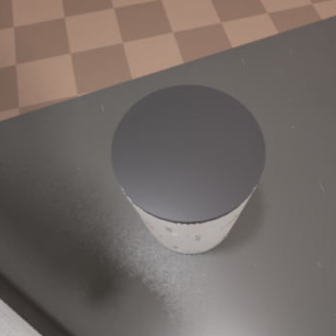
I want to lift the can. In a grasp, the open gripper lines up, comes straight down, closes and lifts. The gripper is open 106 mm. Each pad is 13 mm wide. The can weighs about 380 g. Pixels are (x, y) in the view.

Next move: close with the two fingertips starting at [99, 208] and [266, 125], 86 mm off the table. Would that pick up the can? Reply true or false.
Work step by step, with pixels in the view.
Way in: clear.
The fingers overlap it by 24 mm from their tips.
Width at the pads: 73 mm
Once gripped, the pads press on it head-on.
Weight: about 380 g
Center of mass: [189, 186], 3 mm horizontally from the middle of where it's gripped
The pads can hold that.
Answer: true
